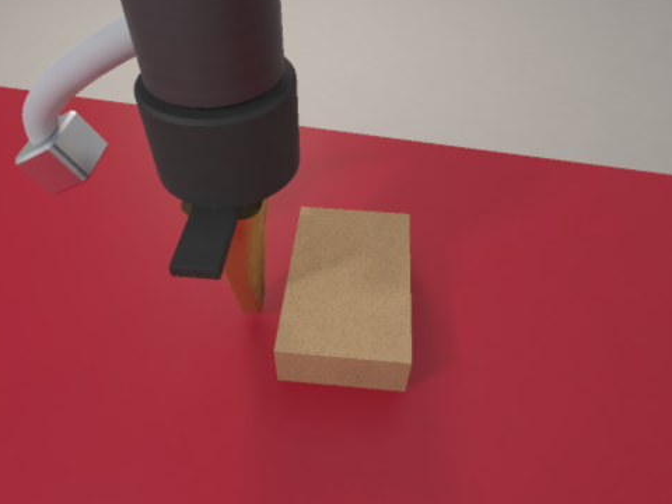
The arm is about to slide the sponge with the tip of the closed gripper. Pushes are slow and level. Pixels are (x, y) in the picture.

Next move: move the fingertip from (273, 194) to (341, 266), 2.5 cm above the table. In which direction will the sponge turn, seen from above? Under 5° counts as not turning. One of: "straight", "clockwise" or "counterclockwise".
clockwise
